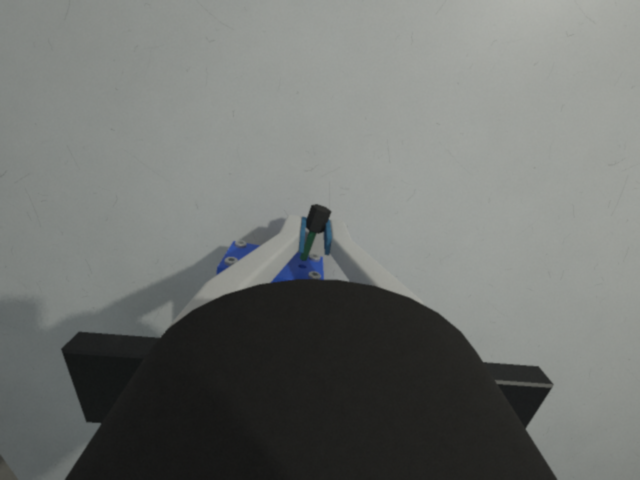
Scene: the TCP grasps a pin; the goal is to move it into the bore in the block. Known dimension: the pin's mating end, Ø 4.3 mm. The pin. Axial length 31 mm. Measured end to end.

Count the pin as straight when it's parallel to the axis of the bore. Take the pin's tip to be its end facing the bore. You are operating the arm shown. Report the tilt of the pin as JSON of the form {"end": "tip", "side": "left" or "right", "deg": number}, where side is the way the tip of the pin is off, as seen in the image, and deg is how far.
{"end": "tip", "side": "left", "deg": 7}
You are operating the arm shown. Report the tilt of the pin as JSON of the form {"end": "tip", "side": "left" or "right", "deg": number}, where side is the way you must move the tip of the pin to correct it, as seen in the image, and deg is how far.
{"end": "tip", "side": "right", "deg": 7}
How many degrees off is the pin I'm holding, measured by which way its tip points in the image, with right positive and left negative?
-7°
